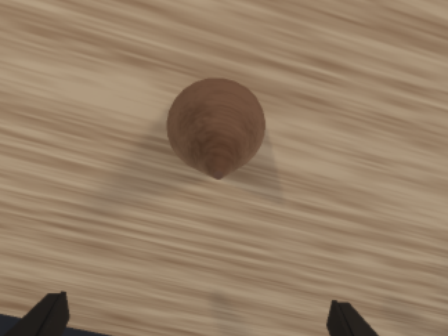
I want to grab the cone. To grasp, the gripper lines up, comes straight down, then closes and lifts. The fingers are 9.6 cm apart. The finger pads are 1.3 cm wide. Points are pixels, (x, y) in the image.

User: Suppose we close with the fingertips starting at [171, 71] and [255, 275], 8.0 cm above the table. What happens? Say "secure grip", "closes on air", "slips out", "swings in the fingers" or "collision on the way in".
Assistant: closes on air
